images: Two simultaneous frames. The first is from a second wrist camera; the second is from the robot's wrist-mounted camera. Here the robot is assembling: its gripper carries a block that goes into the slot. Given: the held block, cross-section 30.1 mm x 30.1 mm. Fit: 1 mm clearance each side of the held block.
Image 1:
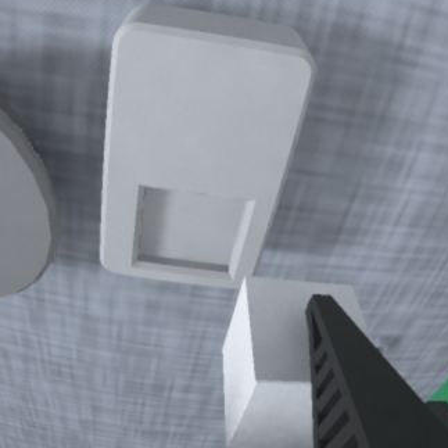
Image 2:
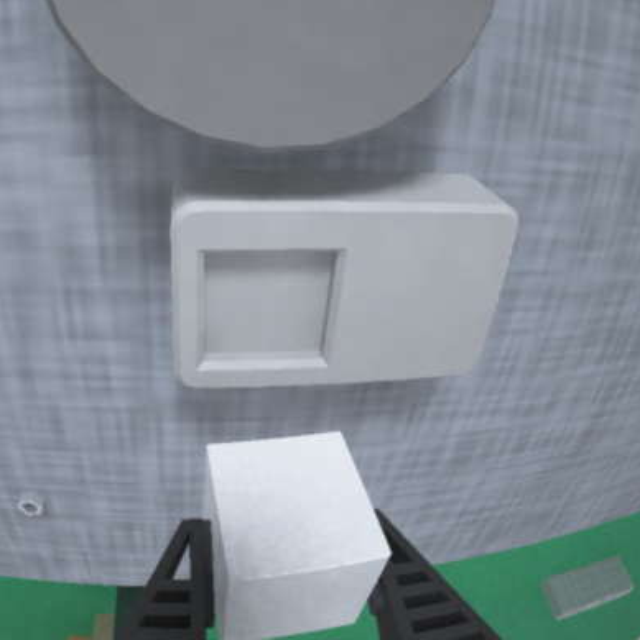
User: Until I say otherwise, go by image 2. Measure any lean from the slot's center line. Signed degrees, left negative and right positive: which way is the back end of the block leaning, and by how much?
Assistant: +5°
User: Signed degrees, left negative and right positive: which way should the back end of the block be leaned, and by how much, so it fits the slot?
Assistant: -5°
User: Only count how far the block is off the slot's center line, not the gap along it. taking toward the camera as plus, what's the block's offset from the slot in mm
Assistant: -28 mm
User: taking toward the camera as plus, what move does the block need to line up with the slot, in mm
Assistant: +28 mm
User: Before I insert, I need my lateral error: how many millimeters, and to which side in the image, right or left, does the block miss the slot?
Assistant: 7 mm, left
